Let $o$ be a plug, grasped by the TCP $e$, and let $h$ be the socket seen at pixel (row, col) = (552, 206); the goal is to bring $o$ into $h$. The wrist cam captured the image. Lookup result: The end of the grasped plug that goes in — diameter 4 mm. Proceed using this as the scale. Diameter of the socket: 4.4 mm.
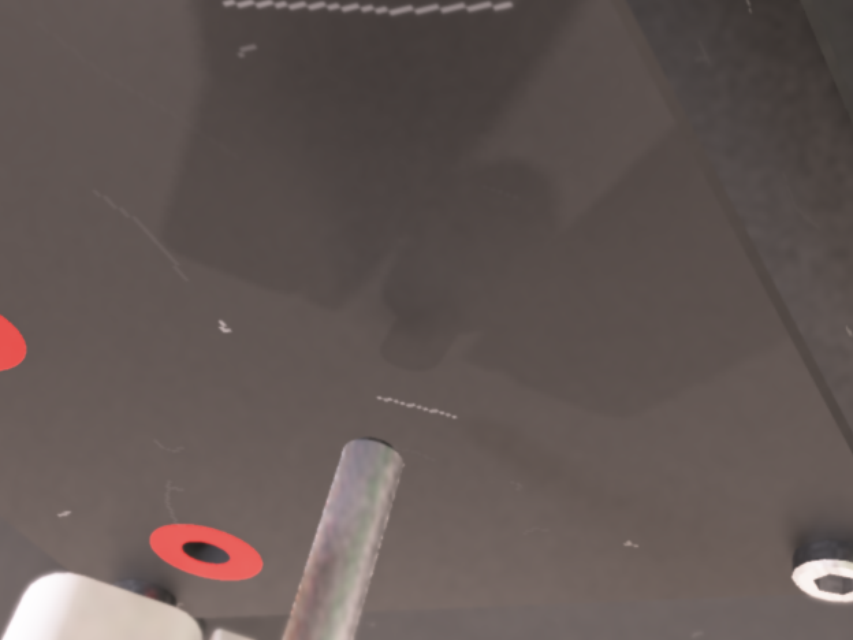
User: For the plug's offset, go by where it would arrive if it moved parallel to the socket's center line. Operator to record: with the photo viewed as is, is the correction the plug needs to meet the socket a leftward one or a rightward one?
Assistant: Leftward
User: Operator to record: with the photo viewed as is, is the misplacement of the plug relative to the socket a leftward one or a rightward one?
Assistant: Rightward
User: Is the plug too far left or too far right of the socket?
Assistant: right
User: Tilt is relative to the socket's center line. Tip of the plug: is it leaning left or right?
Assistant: Right.
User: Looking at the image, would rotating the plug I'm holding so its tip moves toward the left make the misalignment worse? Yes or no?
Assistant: No
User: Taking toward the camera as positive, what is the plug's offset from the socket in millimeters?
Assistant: 36 mm
